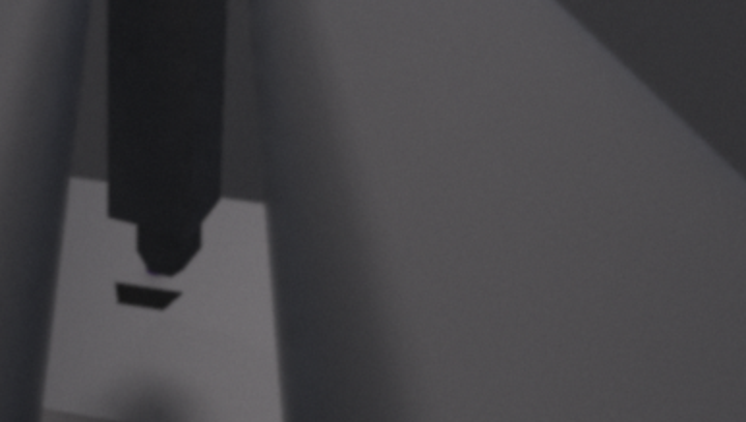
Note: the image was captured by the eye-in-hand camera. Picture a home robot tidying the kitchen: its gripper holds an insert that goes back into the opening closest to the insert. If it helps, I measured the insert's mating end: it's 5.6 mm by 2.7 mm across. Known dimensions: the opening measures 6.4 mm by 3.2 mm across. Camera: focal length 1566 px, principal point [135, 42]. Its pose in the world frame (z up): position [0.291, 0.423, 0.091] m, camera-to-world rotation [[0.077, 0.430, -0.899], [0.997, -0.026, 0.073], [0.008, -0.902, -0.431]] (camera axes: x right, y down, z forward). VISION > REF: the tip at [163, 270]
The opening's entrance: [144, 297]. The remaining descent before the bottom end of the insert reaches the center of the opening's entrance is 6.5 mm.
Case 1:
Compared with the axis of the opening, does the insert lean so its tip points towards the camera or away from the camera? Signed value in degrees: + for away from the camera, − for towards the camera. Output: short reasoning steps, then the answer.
Tip at [163, 270]
20 mm back along its center line: [167, 54]
If it were straight, that would be at [167, 54]
The difference has a component of 0.0 px away from the camera
At about 5.64 px/mm, that's 0.0 / 5.64 = 0.0 mm
Its rear end leans asin(0.0 / 20) = 0° that way
=> 0
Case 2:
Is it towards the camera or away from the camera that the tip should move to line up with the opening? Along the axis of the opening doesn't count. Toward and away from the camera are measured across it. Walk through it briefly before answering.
Tip at [163, 270], opening at [144, 297]
Gap along the axis ≈ 6.5 mm
Pushed straight in, it lands at [162, 335]
Its miss has a component of 37.8 px towards the camera
Scale that way ≈ 6.79 px/mm
Offset = 37.8 / 6.79 = 5.6 mm
=> away
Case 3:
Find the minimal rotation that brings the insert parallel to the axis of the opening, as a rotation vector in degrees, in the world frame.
[0, 0, 0]
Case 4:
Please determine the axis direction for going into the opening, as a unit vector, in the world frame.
[0.00, 0.00, -1.00]
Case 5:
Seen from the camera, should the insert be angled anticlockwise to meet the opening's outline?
Yes
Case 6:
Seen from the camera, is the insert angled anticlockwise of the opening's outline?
No
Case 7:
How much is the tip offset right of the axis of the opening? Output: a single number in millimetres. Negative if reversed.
1.5
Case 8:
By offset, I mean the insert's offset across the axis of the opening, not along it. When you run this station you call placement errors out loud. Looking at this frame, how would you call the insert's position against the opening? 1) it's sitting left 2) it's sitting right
2
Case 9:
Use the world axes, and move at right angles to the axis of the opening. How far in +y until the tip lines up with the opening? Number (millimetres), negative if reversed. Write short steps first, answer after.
Move right ≈ -1.5 mm, along [0.10, 1.00, 0.00]
Move away from the camera ≈ 5.6 mm, along [-1.00, 0.10, 0.00]
y: -1.5 × 1.0 + 5.6 × 0.1 = -0.9 mm
=> -0.9
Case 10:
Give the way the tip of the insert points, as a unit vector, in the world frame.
[0.00, 0.00, -1.00]
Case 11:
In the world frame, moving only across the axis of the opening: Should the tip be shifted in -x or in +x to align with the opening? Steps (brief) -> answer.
Move right ≈ -1.5 mm, along [0.10, 1.00, 0.00]
Move away from the camera ≈ 5.6 mm, along [-1.00, 0.10, 0.00]
x: -1.5 × 0.1 + 5.6 × -1.0 = -5.8 mm
=> -x
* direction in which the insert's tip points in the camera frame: [-0.01, 0.90, 0.43]
